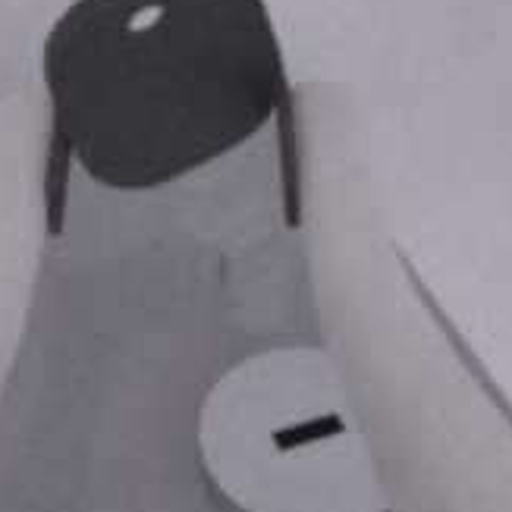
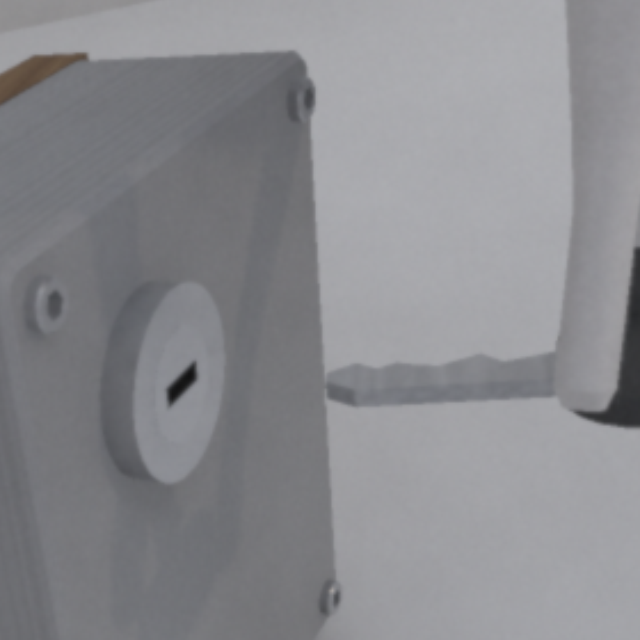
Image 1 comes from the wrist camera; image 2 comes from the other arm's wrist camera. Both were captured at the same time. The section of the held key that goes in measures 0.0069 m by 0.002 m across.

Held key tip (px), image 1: (265, 320)
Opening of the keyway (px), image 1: (308, 432)
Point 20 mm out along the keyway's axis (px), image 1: (313, 270)
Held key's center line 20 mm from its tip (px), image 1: (206, 173)
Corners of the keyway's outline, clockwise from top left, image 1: (269, 433), (336, 411), (347, 431), (280, 453)
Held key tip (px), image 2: (326, 385)
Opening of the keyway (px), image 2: (181, 383)
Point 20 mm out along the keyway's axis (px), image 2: (360, 402)
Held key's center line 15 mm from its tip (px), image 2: (477, 376)
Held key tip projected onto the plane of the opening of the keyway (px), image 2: (200, 373)
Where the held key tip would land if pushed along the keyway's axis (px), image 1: (262, 438)
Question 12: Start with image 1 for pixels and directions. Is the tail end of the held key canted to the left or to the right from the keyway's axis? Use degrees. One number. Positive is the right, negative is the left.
-16
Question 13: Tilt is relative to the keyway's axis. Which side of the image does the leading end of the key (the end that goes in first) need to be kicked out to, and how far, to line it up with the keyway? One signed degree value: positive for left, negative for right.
16°
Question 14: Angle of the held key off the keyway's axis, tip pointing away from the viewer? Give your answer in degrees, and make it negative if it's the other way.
9
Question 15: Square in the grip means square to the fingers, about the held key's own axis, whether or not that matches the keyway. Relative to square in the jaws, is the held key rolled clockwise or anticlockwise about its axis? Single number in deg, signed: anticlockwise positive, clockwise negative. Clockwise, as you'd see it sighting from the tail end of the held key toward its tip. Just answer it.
21
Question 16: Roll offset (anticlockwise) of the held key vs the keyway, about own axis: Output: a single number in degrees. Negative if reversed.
-1
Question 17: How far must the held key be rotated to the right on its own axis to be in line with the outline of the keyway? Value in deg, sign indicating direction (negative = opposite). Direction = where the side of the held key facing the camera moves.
1
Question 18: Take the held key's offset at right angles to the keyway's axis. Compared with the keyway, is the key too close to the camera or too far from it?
Too close
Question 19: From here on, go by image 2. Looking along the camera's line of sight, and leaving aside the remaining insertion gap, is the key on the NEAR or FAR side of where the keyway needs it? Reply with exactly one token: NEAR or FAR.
FAR
